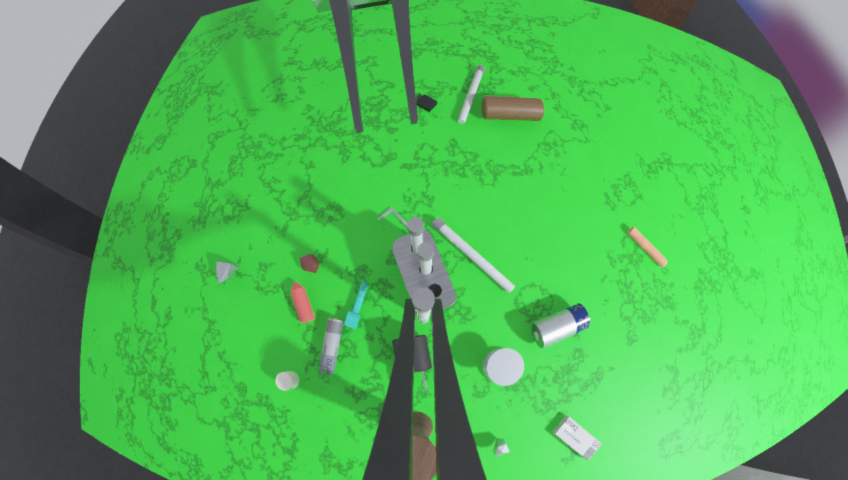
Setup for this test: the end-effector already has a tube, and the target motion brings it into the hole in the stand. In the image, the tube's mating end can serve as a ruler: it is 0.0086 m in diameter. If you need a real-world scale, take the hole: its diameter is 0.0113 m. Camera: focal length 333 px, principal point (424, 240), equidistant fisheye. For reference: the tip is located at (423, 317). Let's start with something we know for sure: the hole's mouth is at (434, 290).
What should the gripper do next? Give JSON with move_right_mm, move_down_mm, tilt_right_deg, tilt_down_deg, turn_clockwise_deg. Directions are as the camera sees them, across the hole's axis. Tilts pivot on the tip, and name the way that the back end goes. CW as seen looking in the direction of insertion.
{"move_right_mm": 8.9, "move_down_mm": -22.1, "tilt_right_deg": -1, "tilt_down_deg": 1, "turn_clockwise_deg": 0}
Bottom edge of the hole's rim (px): (434, 297)
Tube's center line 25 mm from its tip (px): (423, 314)
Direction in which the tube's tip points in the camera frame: [0.00, 0.32, 0.95]

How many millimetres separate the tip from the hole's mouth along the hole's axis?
Can't tell exactly from nearly end-on: about 0 to 18 mm. A side view would settle it.
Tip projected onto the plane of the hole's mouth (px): (423, 318)
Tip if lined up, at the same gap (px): (434, 289)
